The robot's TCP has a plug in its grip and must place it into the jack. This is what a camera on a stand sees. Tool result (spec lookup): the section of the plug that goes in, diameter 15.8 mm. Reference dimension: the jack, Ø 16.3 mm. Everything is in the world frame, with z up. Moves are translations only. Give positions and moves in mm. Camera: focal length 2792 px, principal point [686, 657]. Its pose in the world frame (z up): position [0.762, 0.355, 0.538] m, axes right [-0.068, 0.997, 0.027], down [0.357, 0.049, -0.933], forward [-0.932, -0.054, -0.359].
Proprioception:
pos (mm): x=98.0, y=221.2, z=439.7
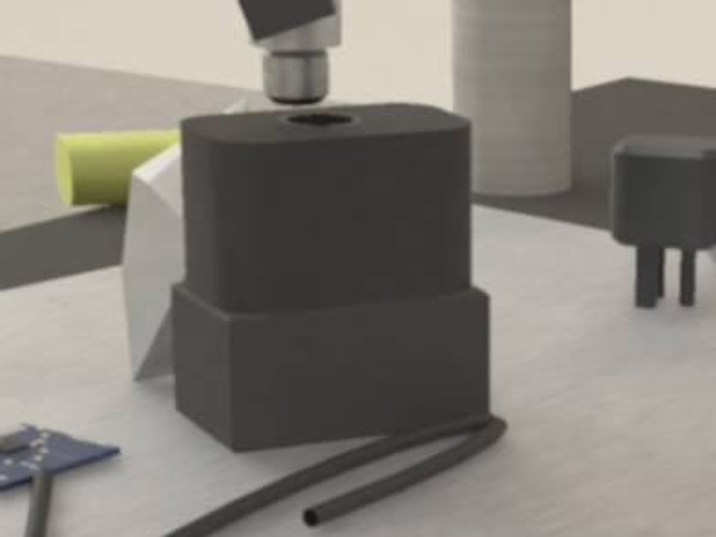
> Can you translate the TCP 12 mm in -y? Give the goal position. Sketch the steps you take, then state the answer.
Now at x=98.0, y=221.2, z=439.7
Move by x=0.0, y=-12.0, z=0.0
x: 98.0 + 0.0 = 98.0
y: 221.2 - 12.0 = 209.2
z: 439.7 + 0.0 = 439.7
Final answer: x=98.0, y=209.2, z=439.7
